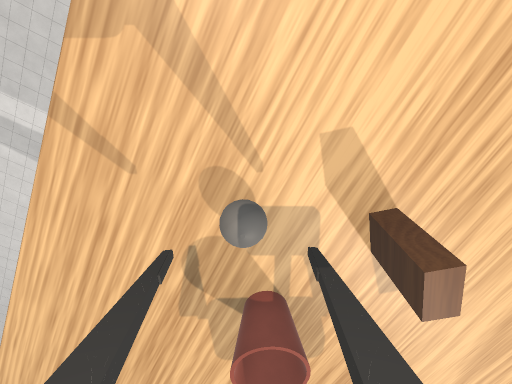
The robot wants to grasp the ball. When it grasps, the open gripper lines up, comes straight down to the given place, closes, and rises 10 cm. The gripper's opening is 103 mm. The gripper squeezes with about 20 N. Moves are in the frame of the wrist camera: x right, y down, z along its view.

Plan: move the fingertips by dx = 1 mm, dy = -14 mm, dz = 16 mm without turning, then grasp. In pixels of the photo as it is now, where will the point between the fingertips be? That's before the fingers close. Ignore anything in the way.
[243, 230]

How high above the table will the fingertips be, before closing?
36 mm

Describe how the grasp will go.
It slips out of the fingers as they lift.

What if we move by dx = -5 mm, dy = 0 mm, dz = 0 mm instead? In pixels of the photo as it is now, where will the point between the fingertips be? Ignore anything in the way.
[234, 251]

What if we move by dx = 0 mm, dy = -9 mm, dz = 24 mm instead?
[242, 234]
